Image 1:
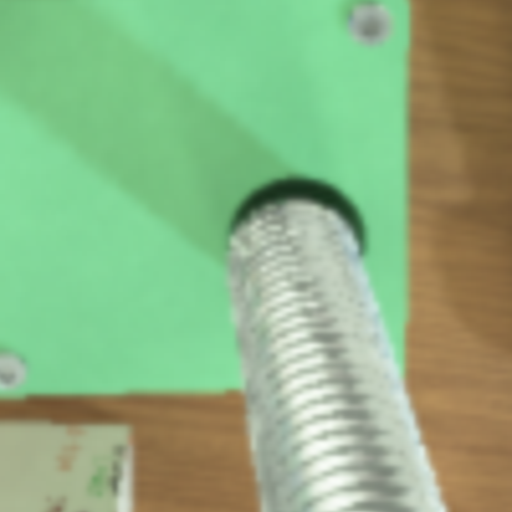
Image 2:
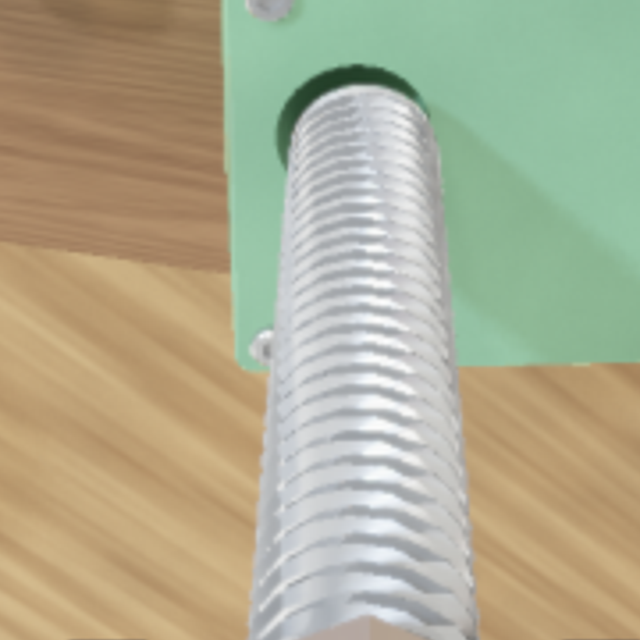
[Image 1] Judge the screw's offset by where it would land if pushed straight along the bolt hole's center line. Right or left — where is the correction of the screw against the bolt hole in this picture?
Right

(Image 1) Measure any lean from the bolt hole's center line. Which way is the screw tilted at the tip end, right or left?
Left

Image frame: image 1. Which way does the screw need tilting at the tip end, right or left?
Right

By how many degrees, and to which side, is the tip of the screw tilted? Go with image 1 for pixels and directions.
5.5° to the left
